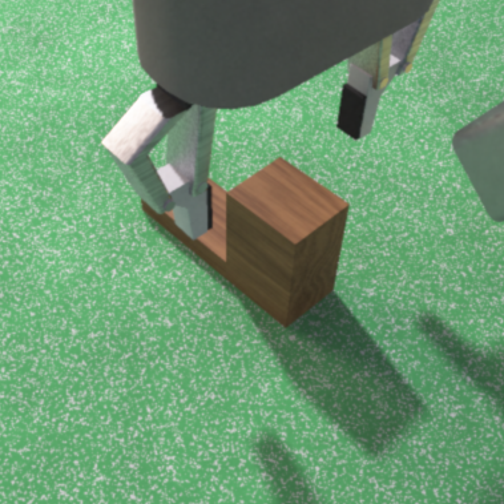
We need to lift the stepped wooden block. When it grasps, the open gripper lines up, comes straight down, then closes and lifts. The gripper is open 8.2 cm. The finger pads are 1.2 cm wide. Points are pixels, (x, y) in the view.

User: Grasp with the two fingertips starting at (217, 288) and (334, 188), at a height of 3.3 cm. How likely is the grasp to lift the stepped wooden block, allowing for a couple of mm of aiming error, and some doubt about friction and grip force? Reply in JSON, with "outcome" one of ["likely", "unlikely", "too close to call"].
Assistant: {"outcome": "likely"}
